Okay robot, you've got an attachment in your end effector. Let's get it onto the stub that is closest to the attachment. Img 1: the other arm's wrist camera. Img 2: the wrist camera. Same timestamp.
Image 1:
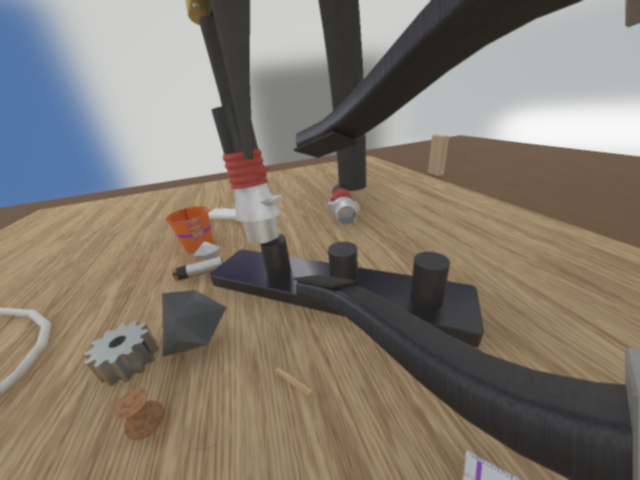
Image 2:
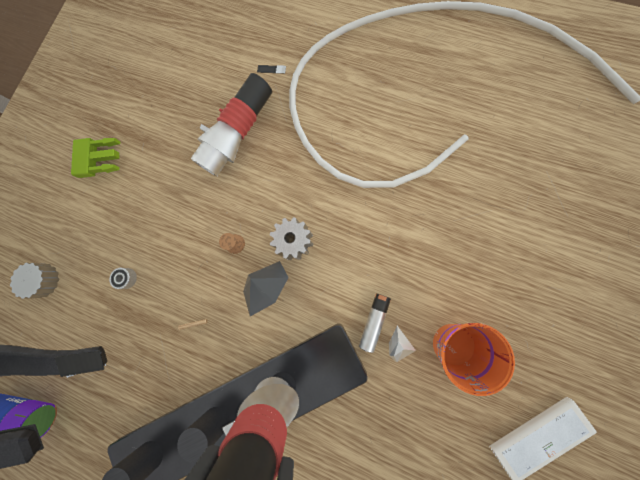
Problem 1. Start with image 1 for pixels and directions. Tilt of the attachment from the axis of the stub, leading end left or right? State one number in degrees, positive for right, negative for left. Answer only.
+1.9
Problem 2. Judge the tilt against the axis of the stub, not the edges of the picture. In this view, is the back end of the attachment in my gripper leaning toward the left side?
Yes
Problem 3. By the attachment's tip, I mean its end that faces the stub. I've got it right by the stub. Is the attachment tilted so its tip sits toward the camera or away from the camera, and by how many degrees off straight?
Tip toward the camera, 6.5°
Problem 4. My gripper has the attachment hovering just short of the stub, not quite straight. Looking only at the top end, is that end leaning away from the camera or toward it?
Away from the camera.
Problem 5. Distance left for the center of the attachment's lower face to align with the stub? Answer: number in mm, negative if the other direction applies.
-7.2
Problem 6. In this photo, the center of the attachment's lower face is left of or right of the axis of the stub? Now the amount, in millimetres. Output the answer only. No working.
Left, 7.2 mm
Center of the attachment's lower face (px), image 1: [263, 237]
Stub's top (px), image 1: [272, 239]
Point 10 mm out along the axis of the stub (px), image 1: [270, 229]
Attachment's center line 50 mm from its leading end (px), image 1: [249, 181]
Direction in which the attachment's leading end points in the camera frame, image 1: [0.15, 0.91, 0.39]
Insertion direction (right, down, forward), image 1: [0.09, 0.87, 0.48]
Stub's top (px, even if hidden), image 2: [270, 404]
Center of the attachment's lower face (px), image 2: [273, 397]
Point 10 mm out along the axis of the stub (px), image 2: [266, 410]
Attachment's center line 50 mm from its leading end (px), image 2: [258, 435]
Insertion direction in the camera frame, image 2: [0.10, 0.14, 0.99]
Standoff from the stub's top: 3.9 mm
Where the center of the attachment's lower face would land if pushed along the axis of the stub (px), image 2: [274, 395]
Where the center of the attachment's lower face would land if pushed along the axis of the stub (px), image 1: [264, 241]
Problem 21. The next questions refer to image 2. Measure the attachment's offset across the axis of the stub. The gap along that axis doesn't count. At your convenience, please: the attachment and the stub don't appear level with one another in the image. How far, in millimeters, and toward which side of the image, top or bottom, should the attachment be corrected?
Toward the bottom, 6.6 mm
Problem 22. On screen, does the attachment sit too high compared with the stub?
Yes
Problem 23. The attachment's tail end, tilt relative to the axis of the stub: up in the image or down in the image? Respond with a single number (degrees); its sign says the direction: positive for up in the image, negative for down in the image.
-0.9
